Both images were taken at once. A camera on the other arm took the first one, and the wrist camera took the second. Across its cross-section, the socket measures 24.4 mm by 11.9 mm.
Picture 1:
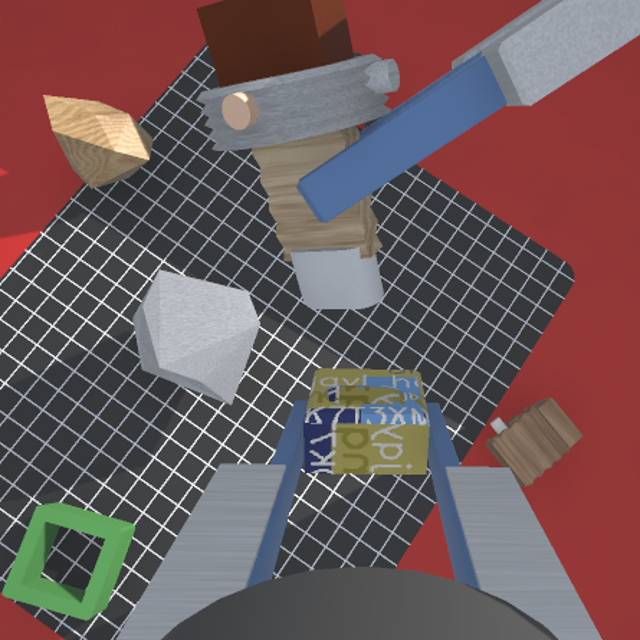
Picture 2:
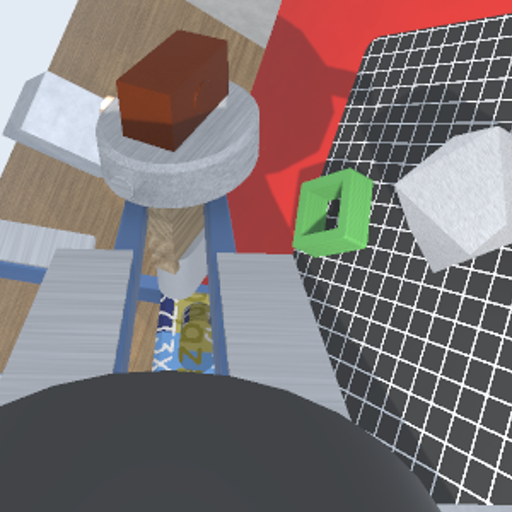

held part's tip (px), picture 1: (344,300)
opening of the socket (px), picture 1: (363,394)
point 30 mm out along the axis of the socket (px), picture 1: (365,300)
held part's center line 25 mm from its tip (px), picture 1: (321,211)
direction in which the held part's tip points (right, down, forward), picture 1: [0.19, 0.86, 0.48]
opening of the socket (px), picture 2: (198,336)
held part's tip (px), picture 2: (188,271)
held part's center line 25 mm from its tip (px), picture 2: (184,209)
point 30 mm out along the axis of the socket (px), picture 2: (202,293)
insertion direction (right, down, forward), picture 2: [-0.05, 0.66, 0.75]
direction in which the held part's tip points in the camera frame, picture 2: [0.04, 0.81, 0.58]
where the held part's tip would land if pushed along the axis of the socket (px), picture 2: (185,318)
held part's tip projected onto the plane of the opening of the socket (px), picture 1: (343,401)
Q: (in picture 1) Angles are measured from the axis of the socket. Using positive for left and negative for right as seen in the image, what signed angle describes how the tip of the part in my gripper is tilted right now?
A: -12.9°
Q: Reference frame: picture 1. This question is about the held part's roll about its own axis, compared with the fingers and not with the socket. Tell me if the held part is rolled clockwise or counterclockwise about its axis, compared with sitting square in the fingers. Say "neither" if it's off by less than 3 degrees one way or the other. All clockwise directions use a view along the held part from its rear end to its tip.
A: clockwise
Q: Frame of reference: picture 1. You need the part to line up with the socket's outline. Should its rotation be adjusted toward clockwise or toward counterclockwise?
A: It should be adjusted toward counterclockwise.
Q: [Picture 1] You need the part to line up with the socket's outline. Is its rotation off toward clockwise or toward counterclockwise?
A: It's off toward clockwise.
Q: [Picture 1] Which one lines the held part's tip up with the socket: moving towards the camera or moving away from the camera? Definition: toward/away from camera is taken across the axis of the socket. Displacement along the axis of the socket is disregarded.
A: away
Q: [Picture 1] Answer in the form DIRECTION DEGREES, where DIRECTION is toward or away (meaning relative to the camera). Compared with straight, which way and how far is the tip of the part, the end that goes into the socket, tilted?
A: away 5.4
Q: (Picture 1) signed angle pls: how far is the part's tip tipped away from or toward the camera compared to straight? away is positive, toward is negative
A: +5.4°
